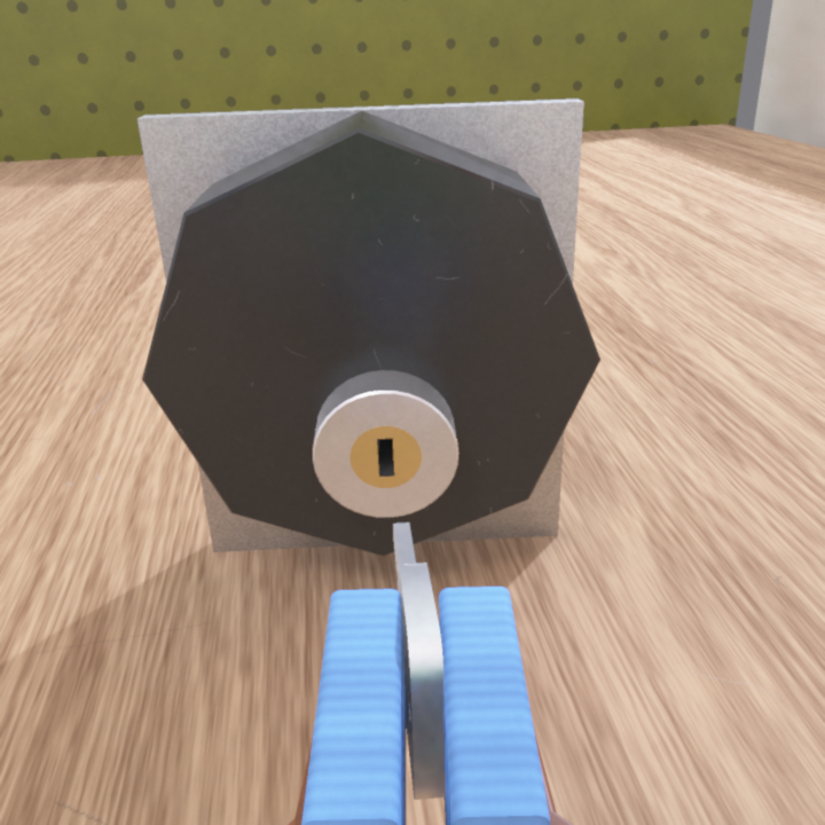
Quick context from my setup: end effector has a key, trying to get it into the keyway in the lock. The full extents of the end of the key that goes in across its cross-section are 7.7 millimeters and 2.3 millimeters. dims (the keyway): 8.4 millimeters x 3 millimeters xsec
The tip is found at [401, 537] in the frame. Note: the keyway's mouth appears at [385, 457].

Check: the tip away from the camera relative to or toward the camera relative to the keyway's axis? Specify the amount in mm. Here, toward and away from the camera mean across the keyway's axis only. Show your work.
Tip at [401, 537], keyway at [385, 457]
Gap along the axis ≈ 29.4 mm
Pushed straight in, it lands at [397, 446]
Its miss has a component of 10.6 px toward the camera
Scale that way ≈ 4.59 px/mm
Offset = 10.6 / 4.59 = 2.3 mm
Answer: toward, 2.3 mm

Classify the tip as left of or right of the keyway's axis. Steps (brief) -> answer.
Tip at [401, 537], keyway at [385, 457]
Gap along the axis ≈ 29.4 mm
Pushed straight in, it lands at [397, 446]
Its miss has a component of 12.1 px right
Scale that way ≈ 5.25 px/mm
Offset = 12.1 / 5.25 = 2.3 mm
Answer: right

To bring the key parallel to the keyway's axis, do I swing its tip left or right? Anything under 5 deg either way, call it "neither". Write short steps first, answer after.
Tip at [401, 537]
30 mm back along its center line: [416, 647]
If it were straight, that would be at [406, 679]
The difference has a component of 10.4 px right
At about 8.18 px/mm, that's 10.4 / 8.18 = 1.3 mm
Its back end leans asin(1.3 / 30) = 2° that way, so its tip points left
Answer: neither

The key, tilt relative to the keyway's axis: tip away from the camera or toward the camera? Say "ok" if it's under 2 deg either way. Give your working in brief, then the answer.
Tip at [401, 537]
30 mm back along its center line: [416, 647]
If it were straight, that would be at [406, 679]
The difference has a component of 29.5 px toward the camera
At about 6.18 px/mm, that's 29.5 / 6.18 = 4.8 mm
Its back end leans asin(4.8 / 30) = 9° that way, so its tip points away from the camera
Answer: away

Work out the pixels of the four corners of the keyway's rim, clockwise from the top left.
[376, 438], [392, 438], [394, 476], [379, 476]

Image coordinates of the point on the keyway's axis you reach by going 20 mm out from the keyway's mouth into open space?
[386, 516]

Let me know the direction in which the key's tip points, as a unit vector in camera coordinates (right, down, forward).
[-0.08, -0.30, 0.95]

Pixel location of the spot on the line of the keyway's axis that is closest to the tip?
[386, 549]

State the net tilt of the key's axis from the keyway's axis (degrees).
9 deg
